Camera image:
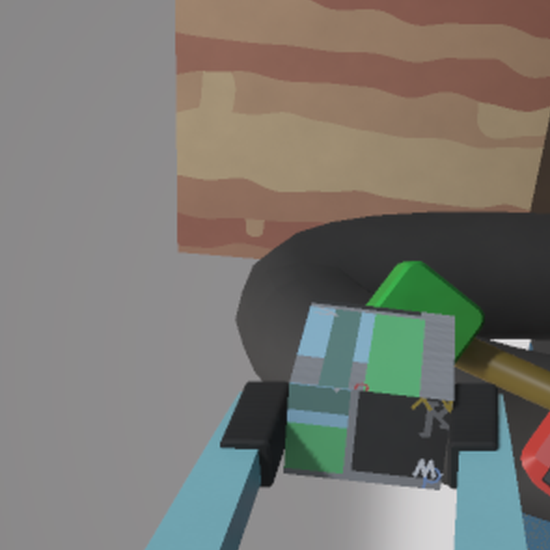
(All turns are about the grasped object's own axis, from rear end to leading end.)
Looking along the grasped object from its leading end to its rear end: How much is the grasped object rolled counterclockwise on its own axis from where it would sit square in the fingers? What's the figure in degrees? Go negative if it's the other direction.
8
